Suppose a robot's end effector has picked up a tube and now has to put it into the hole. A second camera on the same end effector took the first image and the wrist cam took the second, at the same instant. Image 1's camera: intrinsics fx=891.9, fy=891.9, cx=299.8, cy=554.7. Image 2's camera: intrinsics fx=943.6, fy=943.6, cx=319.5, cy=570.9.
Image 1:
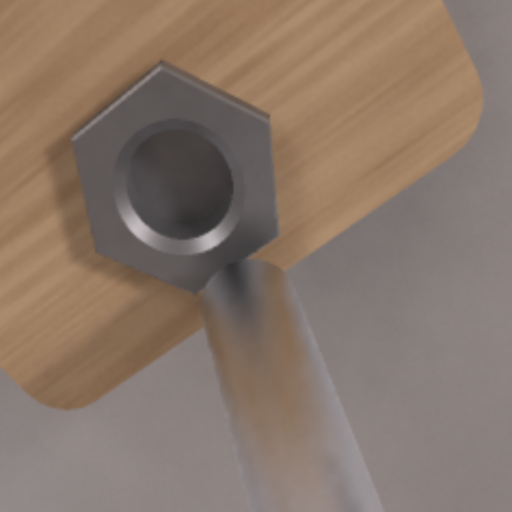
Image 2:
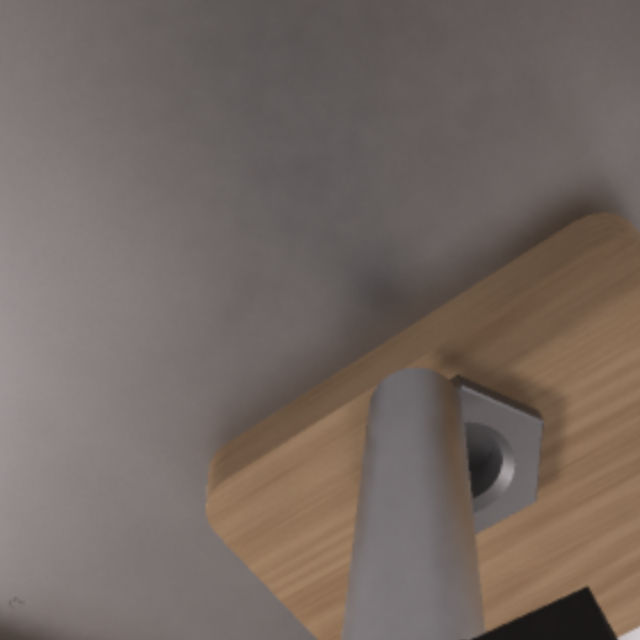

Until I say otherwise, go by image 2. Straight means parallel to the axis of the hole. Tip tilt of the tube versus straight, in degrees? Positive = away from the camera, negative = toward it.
+8.6°

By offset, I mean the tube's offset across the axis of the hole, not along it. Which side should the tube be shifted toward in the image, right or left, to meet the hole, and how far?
Right, 4.5 mm

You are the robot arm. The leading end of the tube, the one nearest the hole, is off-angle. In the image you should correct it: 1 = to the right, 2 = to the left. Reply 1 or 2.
2

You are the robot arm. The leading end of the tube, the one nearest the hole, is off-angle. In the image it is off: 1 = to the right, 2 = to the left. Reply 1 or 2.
1

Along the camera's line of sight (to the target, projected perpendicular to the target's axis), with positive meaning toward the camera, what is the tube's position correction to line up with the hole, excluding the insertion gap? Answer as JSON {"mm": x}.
{"mm": -18.6}
